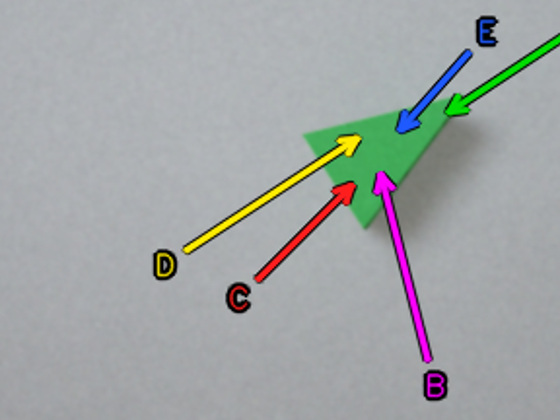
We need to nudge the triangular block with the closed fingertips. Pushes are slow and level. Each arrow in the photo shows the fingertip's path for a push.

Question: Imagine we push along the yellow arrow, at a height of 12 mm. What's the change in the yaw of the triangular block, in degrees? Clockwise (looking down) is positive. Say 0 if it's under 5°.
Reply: 36
